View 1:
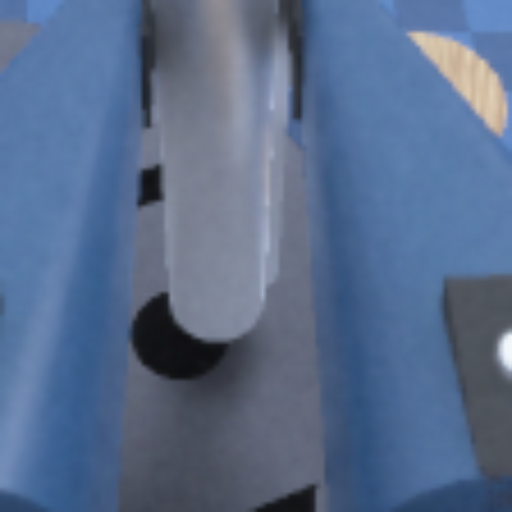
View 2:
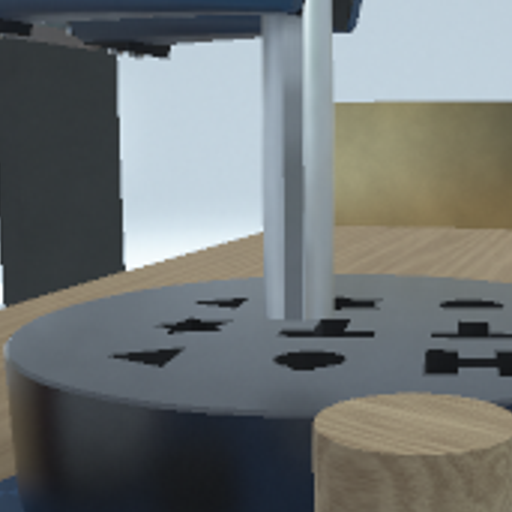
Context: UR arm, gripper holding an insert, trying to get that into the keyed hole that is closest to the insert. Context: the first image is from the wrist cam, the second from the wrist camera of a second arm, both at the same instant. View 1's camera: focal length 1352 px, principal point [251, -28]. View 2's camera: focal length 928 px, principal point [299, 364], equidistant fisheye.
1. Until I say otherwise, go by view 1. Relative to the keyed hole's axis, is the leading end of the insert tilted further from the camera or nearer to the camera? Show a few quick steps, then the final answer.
If it were straight, the insert would be seen about 30° from end-on
It's seen about 28° from end-on
Its tail end leans 30 - 28 = 2° nearer to the camera, so its leading end points further from the camera
Answer: further
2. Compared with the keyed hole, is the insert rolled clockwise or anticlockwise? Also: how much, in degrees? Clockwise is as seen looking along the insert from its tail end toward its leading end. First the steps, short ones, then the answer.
Across its leading end, its midline runs from [168, 321] to [264, 274]
Matched to the keyed hole, that would run from [166, 317] to [266, 277]
So it's rolled about 4° anticlockwise
Answer: anticlockwise, 4°
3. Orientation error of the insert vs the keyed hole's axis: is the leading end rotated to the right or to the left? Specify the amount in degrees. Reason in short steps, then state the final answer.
Leading end at [217, 297]
50 mm back along its center line: [215, 109]
If it were straight, that would be at [243, 100]
The difference has a component of 27.0 px to the left
At about 7.85 px/mm, that's 27.0 / 7.85 = 3.4 mm
Its tail end leans asin(3.4 / 50) = 4° that way, so its leading end points to the right
Answer: right, 4°
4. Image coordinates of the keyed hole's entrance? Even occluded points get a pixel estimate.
[180, 334]
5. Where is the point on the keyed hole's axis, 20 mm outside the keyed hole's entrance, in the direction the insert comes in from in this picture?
[186, 268]
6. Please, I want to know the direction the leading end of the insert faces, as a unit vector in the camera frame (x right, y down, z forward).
[-0.02, 0.66, 0.75]
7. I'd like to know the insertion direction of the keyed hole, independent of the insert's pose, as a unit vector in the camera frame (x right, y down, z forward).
[-0.09, 0.68, 0.73]
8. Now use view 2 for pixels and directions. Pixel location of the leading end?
[299, 316]
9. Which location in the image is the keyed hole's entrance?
[309, 359]
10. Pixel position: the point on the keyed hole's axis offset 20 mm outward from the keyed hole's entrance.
[308, 265]
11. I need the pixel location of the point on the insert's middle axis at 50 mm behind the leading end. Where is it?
[297, 71]
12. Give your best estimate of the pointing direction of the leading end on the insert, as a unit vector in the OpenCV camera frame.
[0.01, 0.99, 0.16]
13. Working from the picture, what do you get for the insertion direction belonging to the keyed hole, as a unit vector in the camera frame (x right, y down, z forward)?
[0.02, 0.97, 0.23]
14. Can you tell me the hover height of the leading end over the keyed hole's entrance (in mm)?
10.3 mm
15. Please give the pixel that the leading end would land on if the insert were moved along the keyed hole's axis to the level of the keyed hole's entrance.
[300, 364]
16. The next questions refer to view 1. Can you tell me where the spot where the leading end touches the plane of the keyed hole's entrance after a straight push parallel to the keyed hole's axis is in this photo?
[212, 329]
